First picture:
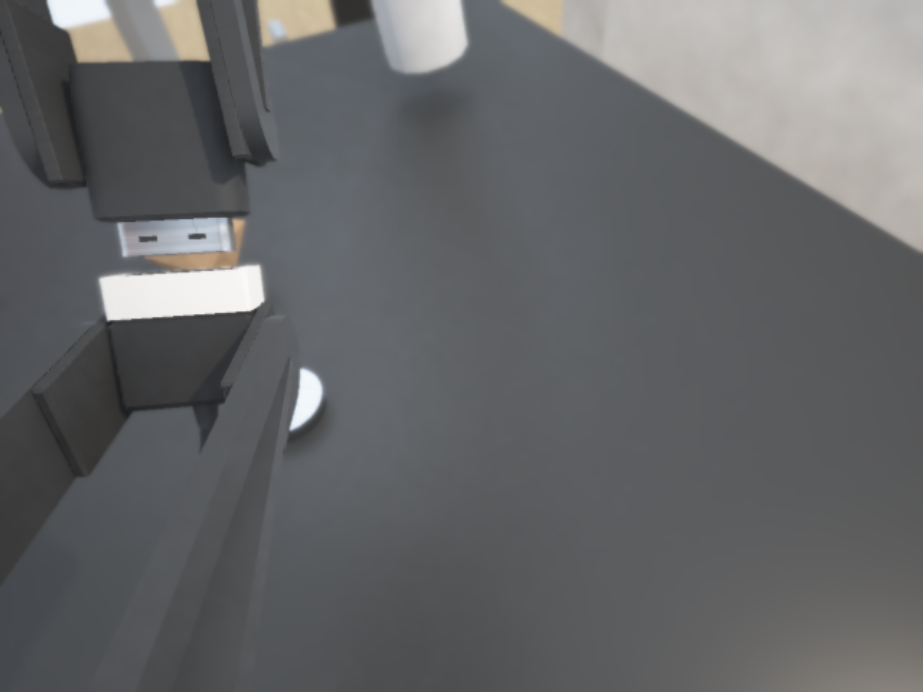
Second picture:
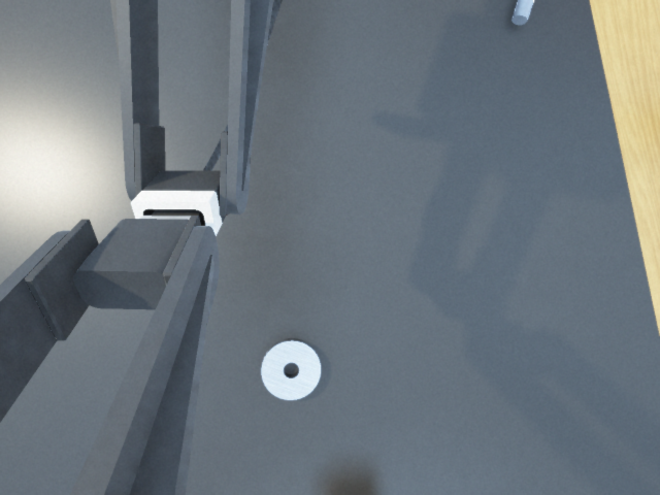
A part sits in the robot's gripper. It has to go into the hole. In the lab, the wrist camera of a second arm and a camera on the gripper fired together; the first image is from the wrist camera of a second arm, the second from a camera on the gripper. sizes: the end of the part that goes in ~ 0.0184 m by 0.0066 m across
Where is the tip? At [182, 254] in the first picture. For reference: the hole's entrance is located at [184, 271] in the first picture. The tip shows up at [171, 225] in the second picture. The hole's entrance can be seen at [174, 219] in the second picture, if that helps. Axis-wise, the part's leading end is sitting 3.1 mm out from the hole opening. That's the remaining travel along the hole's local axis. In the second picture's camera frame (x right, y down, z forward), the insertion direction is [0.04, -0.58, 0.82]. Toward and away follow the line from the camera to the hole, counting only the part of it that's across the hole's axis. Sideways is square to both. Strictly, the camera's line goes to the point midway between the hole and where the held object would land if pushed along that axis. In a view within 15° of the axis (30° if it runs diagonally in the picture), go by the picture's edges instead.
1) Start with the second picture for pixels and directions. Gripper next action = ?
It's lined up and straight, so slide it straight in.
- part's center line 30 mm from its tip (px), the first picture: [153, 73]
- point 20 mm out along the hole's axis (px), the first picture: [166, 155]
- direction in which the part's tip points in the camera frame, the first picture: [0.05, 0.97, 0.22]
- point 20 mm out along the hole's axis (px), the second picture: [148, 257]
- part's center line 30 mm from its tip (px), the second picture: [126, 290]
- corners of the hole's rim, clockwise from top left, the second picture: [140, 208], [202, 209], [207, 230], [147, 229]
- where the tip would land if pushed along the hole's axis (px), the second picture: [174, 220]
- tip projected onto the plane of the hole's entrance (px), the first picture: [184, 271]
